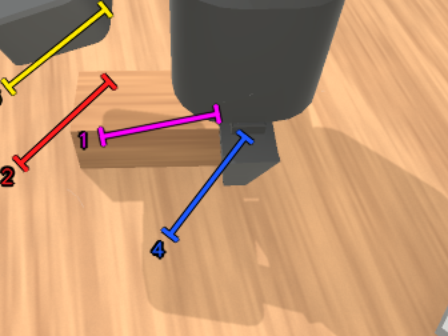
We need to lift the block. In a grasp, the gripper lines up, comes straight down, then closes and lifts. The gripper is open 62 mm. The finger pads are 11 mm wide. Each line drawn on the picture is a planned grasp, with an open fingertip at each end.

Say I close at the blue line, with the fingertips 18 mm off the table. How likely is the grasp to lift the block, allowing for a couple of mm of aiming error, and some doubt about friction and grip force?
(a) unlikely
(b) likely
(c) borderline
a
